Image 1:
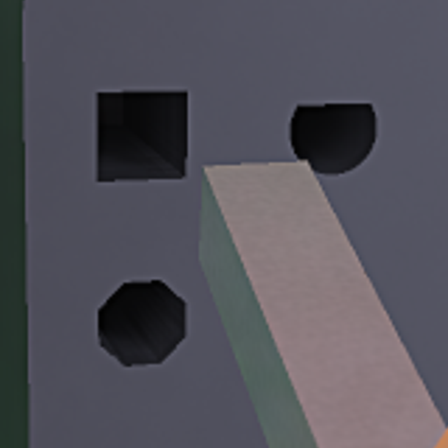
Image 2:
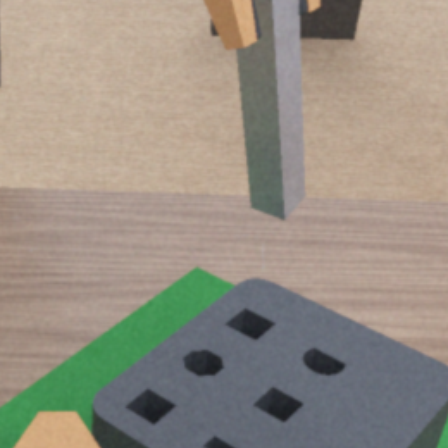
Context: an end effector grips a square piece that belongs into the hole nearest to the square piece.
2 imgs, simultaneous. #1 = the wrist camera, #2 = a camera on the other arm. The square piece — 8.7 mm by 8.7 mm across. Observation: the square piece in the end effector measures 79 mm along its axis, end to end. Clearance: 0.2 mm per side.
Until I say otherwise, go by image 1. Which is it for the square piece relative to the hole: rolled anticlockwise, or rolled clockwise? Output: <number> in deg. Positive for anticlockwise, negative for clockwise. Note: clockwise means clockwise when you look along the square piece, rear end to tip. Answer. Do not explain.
2
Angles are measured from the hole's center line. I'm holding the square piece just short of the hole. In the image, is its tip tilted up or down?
Up
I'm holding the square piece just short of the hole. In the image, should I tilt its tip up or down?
Down
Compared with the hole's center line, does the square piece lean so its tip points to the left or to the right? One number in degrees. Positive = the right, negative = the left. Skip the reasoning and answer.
3
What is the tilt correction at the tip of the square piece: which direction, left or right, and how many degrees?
Left, 3°
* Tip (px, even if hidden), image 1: (251, 207)
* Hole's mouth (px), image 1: (142, 135)
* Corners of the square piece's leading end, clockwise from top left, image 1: (206, 168), (300, 163), (294, 244), (203, 250)
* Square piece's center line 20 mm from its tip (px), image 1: (309, 338)
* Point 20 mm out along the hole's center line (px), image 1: (188, 174)
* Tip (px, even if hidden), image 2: (278, 203)
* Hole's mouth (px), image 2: (250, 323)
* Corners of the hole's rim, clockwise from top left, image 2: (224, 324), (245, 307), (276, 323), (256, 340)
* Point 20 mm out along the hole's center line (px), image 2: (261, 257)
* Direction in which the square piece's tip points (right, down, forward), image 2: [0.21, 0.66, 0.73]
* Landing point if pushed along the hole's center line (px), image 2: (256, 326)
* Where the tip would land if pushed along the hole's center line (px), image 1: (158, 133)
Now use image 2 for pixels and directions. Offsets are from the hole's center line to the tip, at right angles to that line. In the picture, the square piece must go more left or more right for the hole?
More left
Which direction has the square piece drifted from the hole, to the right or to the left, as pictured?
It has drifted to the right.
